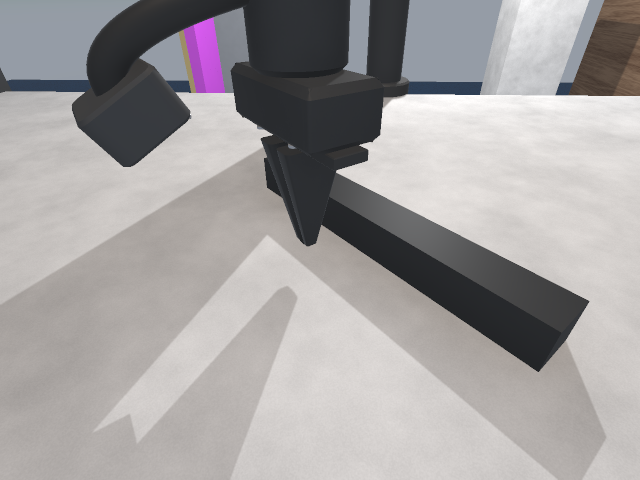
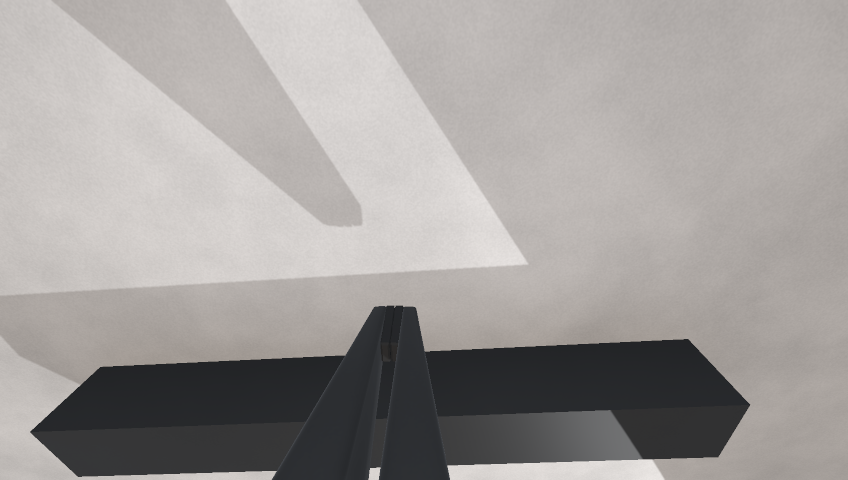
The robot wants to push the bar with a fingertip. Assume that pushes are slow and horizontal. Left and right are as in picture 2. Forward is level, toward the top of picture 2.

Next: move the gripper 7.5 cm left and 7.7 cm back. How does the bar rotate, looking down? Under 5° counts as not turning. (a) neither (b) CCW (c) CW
b

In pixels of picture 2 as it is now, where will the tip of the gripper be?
(229, 450)

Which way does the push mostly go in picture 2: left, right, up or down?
left

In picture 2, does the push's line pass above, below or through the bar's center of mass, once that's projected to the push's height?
Above it

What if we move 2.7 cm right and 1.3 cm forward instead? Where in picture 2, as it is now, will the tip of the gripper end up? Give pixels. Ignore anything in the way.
(483, 279)

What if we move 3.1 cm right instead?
(491, 314)

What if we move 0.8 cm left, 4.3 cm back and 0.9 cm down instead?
(382, 380)
